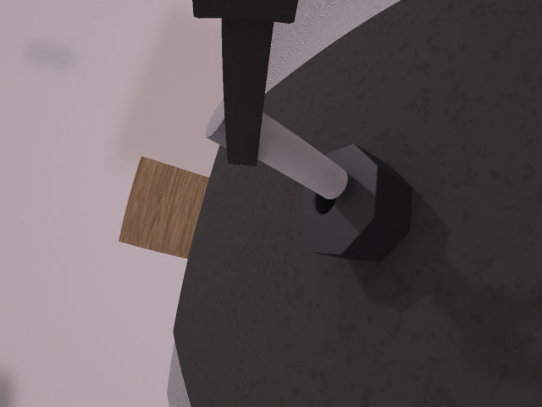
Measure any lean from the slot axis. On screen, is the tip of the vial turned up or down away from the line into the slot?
down
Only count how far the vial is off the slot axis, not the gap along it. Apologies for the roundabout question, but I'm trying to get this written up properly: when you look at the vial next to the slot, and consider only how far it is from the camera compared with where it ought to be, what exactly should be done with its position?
Move it farther from the camera
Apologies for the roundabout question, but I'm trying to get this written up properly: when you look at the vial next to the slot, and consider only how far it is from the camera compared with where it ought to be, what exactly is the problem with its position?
It's too close to the camera
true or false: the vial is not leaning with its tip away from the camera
false
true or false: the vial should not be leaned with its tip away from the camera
true
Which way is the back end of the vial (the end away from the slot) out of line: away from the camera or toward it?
Toward it
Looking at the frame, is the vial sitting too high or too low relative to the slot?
Too high
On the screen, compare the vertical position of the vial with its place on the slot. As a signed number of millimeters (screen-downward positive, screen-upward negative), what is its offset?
-11 mm
